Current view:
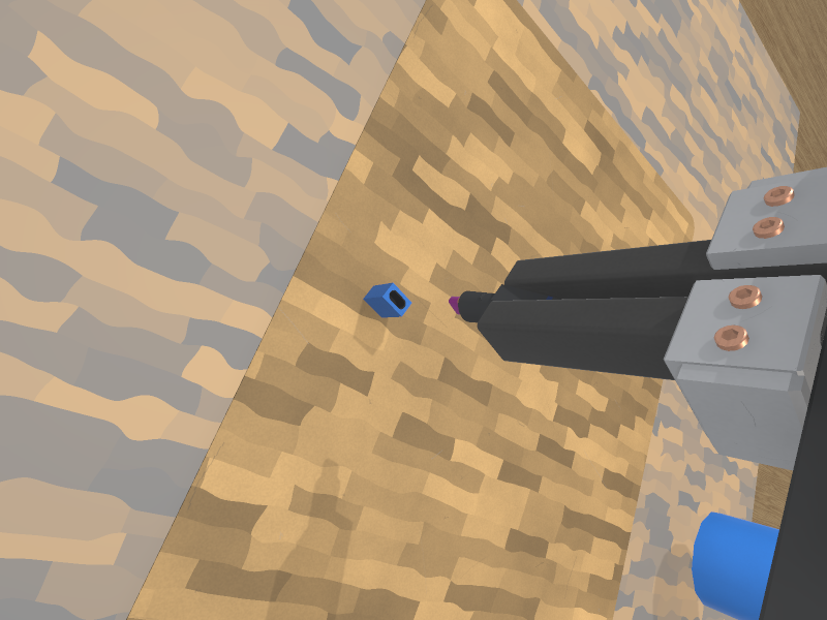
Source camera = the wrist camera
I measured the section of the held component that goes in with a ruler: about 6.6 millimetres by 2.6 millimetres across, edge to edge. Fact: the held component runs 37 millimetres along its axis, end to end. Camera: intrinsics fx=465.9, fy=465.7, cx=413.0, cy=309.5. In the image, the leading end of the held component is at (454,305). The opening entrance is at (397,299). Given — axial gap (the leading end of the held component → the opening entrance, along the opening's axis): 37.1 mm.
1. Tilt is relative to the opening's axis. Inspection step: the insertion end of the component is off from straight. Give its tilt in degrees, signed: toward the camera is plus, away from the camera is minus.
4°
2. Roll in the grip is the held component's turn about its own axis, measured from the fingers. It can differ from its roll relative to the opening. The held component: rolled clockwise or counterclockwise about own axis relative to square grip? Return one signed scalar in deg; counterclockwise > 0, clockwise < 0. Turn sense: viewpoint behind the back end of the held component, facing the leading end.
-1
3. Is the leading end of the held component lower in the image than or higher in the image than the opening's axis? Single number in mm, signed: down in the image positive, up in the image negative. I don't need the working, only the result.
+3.5
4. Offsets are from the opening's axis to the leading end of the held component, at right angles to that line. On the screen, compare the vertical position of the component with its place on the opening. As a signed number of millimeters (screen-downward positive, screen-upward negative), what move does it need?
-3.5 mm
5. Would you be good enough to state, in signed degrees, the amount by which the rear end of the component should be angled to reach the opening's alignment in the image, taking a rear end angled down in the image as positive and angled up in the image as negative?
-6°
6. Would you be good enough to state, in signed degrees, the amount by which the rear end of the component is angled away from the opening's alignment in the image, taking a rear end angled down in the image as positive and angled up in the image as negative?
+6°
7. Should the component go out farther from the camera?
Yes
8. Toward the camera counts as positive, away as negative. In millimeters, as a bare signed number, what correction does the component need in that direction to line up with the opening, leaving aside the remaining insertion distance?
-3.9
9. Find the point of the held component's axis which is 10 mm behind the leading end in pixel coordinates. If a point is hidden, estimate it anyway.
(479,307)
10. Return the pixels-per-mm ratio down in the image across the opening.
2.7
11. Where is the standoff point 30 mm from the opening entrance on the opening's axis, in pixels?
(448,294)
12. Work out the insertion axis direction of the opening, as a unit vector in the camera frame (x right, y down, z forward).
[-0.57, 0.04, 0.82]
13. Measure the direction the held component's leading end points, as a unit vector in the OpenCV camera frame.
[-0.63, -0.07, 0.77]
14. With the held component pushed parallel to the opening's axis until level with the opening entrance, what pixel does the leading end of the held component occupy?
(389,310)
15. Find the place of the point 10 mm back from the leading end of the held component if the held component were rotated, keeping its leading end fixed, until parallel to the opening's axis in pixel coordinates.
(477,303)
